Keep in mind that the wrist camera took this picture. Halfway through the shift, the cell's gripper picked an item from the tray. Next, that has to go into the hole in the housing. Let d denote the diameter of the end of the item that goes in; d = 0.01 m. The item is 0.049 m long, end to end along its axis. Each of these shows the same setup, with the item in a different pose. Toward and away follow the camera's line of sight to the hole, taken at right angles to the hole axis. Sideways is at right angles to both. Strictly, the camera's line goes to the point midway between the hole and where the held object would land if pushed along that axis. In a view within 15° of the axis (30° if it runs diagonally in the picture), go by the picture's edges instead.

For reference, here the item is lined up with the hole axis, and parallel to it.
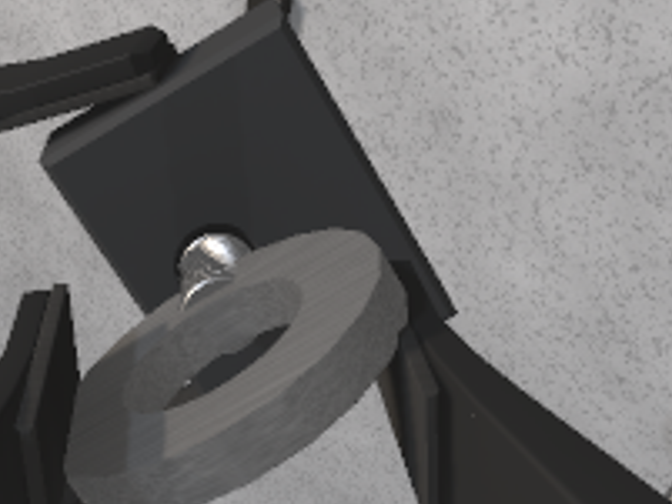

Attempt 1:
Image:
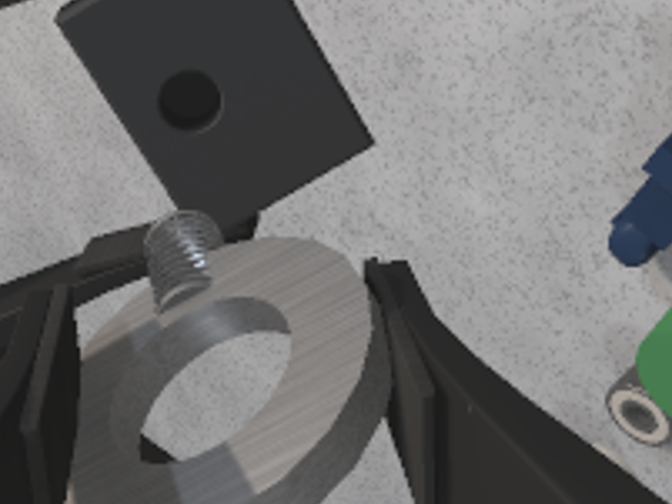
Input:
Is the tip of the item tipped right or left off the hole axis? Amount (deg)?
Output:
Left, 6°

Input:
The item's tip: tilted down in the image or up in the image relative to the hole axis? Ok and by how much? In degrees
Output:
Up, 15°

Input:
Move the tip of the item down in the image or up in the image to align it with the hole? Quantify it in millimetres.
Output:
Up, 5 mm

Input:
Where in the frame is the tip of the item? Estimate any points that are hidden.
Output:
(183, 240)

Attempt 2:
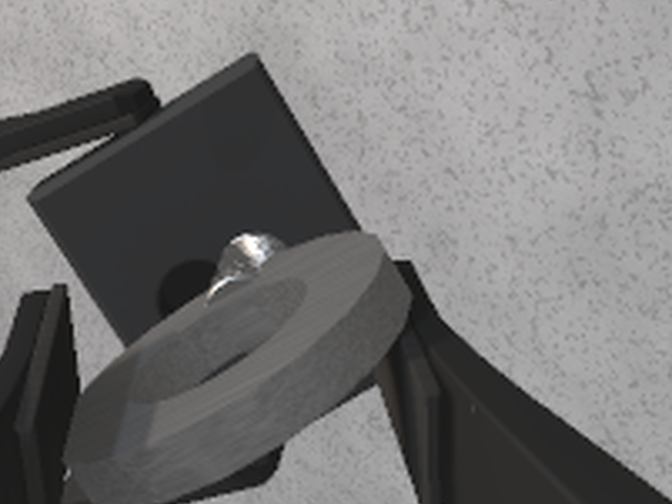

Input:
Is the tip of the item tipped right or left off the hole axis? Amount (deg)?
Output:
Right, 8°

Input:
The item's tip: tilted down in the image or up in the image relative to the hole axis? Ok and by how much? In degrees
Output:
Up, 8°

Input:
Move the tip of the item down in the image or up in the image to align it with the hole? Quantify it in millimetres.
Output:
Down, 5 mm

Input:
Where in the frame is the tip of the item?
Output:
(258, 267)

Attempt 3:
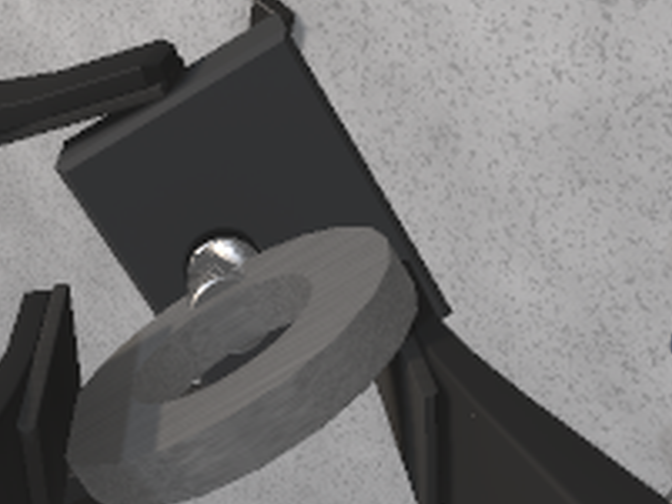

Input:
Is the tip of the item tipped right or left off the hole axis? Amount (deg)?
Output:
0°

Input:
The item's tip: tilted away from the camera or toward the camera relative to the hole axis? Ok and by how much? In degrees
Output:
Away, 2°

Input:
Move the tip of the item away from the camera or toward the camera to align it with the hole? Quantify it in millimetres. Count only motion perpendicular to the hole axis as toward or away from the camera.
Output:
Away, 2 mm

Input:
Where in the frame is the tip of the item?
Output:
(225, 273)

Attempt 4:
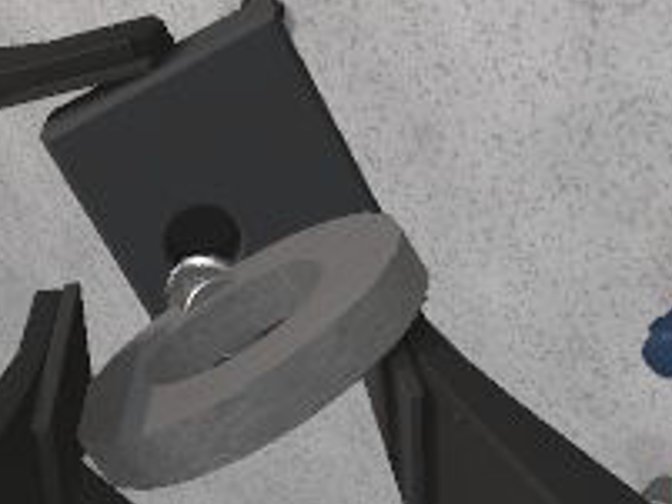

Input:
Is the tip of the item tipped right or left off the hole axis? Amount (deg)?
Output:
Left, 9°

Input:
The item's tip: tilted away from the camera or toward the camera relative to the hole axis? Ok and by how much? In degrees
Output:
Away, 9°

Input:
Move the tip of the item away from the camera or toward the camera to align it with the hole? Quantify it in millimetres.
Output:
Toward, 3 mm

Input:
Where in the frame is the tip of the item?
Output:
(203, 291)

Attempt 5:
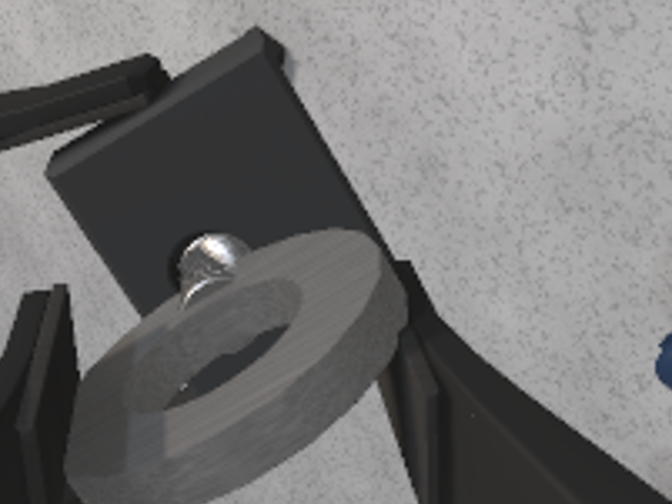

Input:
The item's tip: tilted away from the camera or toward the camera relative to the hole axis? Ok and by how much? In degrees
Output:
Toward, 3°

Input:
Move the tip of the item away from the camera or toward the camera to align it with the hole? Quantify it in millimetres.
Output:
Away, 5 mm

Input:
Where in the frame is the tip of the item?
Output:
(218, 268)

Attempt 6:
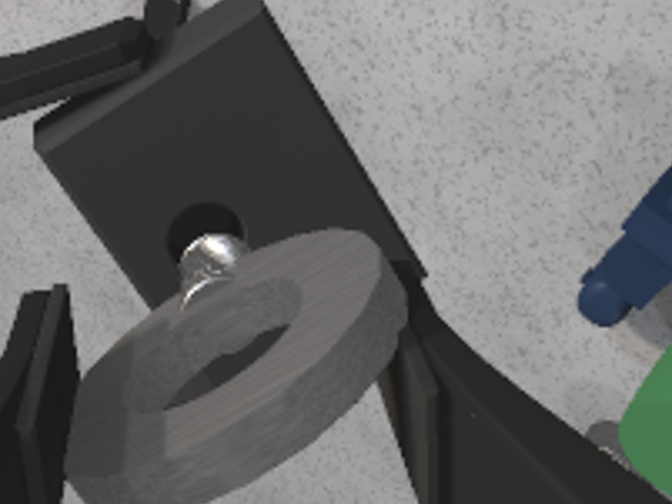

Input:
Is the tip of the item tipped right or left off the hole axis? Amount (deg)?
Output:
Right, 7°

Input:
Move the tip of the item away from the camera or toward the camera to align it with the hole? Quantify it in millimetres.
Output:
0 mm

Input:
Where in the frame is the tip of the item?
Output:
(218, 268)

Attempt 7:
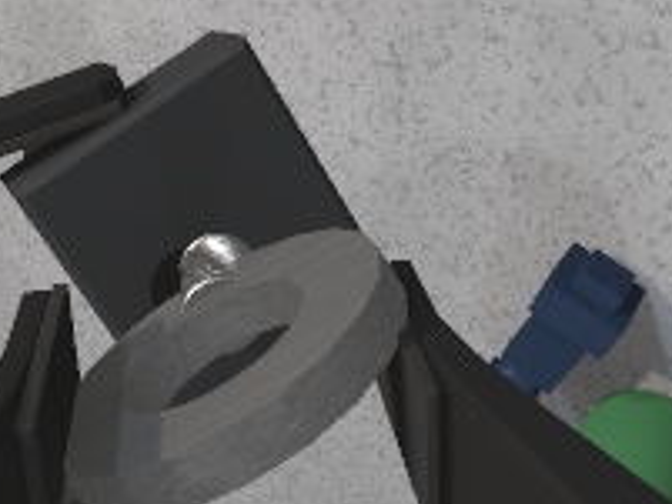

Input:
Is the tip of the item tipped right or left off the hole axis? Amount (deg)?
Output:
Right, 14°

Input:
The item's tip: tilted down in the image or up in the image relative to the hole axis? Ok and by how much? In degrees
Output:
Up, 7°

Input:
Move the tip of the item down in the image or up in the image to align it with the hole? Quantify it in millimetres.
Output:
Down, 3 mm

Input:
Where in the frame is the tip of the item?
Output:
(218, 268)
